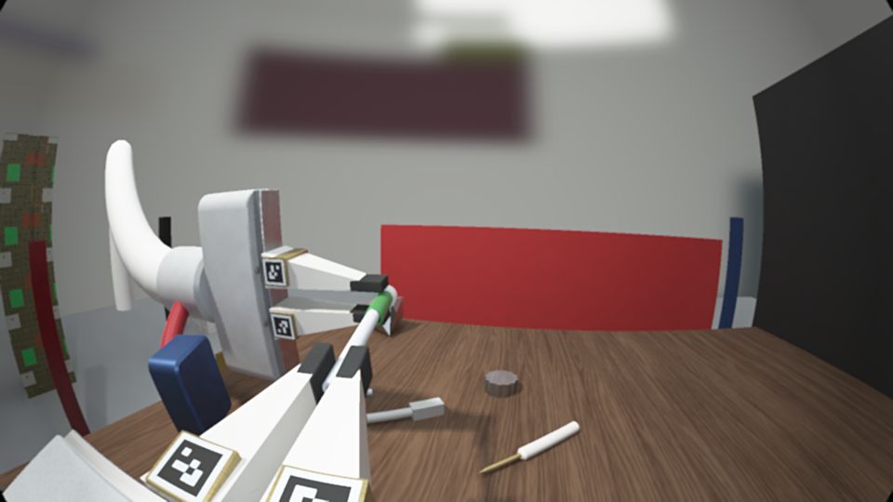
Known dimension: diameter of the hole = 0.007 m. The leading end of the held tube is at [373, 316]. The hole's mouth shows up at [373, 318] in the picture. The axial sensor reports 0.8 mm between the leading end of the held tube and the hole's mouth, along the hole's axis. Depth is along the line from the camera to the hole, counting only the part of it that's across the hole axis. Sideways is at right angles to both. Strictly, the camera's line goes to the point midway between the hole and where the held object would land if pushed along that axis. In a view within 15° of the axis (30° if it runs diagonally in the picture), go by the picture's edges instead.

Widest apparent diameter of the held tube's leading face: 13 px
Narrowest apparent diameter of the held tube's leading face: 11 px
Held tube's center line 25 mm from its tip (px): [359, 339]
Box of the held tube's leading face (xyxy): [366, 310, 379, 321]
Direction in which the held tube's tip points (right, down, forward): [0.01, -0.20, 0.98]
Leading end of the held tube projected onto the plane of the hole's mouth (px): [373, 315]
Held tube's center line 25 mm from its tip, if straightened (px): [359, 339]

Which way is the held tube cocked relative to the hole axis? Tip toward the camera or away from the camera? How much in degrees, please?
0 degrees

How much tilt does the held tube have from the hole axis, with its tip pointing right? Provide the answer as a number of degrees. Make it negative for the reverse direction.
0

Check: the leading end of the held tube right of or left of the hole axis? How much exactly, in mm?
Left, 0.7 mm

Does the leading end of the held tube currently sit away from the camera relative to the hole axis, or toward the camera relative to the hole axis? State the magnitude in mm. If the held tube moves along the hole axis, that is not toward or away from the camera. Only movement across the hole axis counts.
Toward, 1.3 mm

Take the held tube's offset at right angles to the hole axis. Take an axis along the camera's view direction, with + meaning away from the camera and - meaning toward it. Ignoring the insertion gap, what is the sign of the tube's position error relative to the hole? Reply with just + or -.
-
